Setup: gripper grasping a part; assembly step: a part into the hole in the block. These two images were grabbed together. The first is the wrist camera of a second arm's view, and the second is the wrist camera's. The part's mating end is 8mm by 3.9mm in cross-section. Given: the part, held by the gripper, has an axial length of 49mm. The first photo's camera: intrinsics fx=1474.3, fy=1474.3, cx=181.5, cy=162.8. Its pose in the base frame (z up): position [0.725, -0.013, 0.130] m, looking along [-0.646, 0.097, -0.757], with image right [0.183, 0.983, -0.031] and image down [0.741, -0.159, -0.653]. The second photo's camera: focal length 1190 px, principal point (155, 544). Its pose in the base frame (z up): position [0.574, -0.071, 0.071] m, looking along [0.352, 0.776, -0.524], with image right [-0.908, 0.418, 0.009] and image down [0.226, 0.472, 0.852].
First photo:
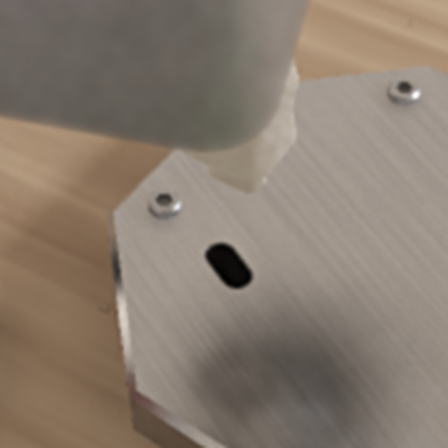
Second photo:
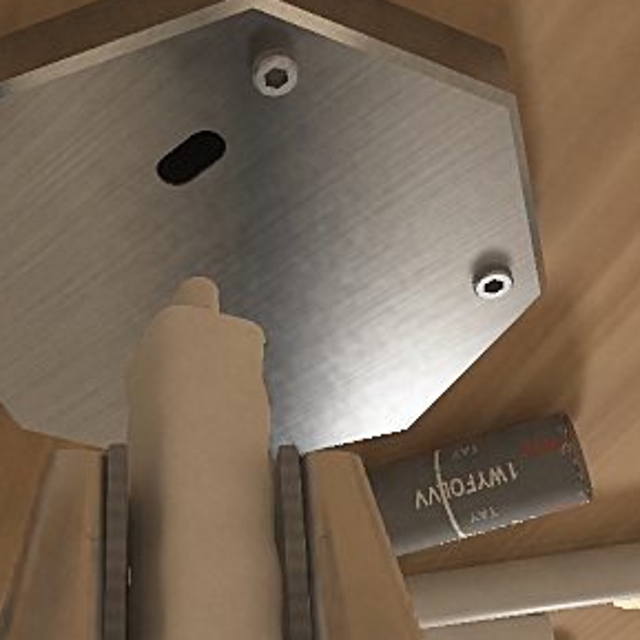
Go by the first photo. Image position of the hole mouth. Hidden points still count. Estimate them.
(228, 265)
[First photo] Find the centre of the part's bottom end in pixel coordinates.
(235, 175)
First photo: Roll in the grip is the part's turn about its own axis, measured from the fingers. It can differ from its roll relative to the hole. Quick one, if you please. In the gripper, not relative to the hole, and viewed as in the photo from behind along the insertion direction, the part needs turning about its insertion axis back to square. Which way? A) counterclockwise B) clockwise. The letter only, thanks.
A
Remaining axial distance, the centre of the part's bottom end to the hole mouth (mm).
20 mm
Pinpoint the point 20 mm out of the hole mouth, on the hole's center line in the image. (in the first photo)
(227, 170)
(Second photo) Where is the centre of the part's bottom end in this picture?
(190, 303)
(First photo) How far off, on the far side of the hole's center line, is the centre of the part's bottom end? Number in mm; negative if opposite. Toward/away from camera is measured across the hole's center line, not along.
-1
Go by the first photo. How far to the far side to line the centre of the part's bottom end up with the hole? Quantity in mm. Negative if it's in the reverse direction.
+1
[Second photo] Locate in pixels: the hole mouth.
(191, 158)
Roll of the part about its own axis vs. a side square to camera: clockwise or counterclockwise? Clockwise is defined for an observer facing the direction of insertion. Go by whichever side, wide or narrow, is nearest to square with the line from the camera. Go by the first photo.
clockwise
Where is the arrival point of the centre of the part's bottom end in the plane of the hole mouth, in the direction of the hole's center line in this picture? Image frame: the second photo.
(185, 167)
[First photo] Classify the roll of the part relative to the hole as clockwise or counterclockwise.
counterclockwise
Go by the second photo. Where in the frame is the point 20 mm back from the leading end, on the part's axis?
(197, 464)
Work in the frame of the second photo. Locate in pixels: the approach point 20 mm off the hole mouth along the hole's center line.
(196, 296)
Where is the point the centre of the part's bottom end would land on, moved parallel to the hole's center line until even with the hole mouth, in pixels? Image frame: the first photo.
(236, 269)
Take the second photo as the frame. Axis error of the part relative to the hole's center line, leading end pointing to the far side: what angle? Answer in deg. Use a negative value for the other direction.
+1
